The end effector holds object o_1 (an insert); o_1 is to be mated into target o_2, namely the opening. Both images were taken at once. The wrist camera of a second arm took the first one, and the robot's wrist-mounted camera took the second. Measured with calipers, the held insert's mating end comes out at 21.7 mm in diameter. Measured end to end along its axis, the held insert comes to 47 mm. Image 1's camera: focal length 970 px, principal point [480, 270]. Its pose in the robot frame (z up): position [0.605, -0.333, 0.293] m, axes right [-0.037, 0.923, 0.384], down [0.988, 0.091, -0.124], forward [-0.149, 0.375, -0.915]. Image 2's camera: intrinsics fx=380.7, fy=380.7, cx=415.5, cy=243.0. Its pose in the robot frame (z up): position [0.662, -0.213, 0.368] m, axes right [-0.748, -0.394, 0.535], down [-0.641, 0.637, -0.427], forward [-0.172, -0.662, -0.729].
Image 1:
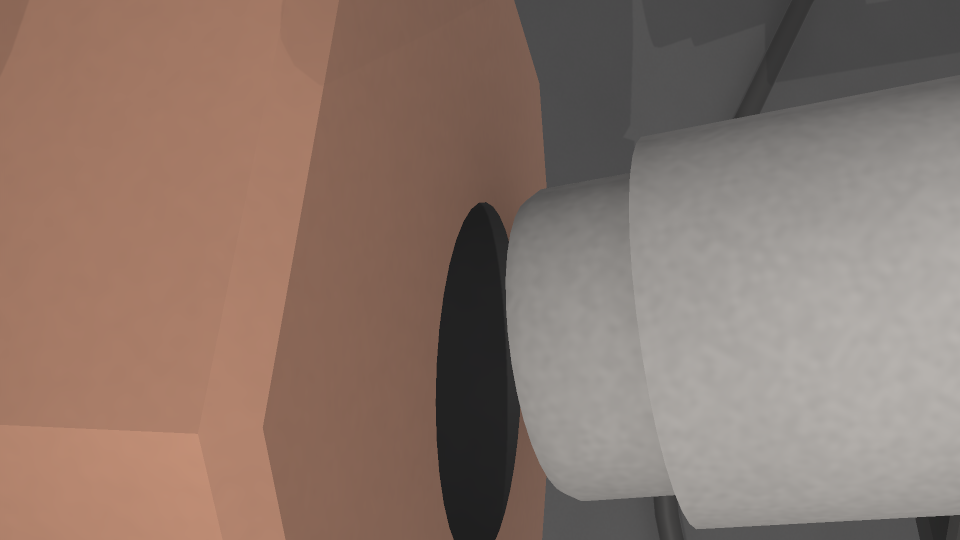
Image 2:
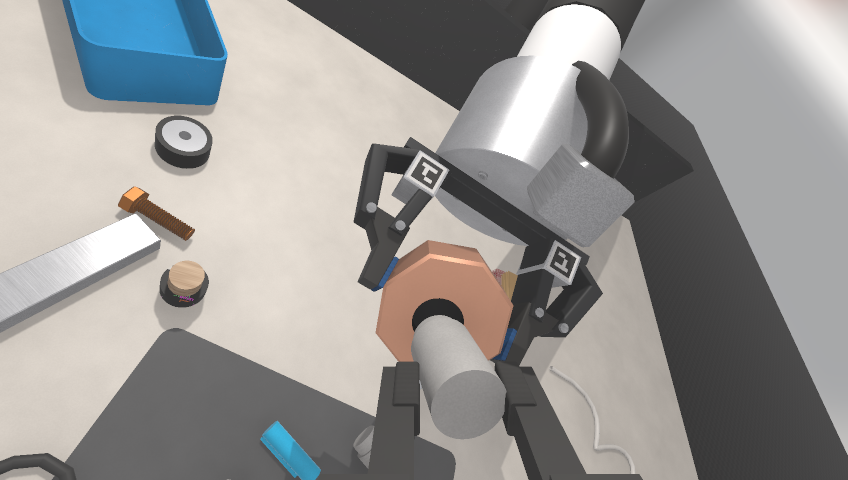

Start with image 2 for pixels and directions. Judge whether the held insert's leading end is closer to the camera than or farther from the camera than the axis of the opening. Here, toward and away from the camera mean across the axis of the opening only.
farther

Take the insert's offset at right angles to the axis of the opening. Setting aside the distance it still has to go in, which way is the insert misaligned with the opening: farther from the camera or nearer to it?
Farther

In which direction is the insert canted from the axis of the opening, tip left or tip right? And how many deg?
10° left

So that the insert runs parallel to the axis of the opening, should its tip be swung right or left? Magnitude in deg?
10° right

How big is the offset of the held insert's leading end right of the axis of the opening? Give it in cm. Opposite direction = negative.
-0.12
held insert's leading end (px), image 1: [556, 343]
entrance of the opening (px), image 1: [486, 379]
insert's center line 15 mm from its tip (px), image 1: [777, 315]
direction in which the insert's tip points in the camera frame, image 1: [-0.93, 0.15, 0.34]
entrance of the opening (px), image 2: [437, 322]
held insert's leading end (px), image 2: [436, 336]
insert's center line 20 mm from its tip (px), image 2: [448, 361]
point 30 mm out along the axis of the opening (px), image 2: [442, 359]
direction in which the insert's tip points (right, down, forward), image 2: [-0.18, -0.25, 0.95]
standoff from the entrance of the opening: 0.40 cm
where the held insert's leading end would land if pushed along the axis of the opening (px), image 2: [436, 332]
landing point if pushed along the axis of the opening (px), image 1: [501, 342]

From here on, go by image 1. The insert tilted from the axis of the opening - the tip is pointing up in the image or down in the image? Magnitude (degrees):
8° down
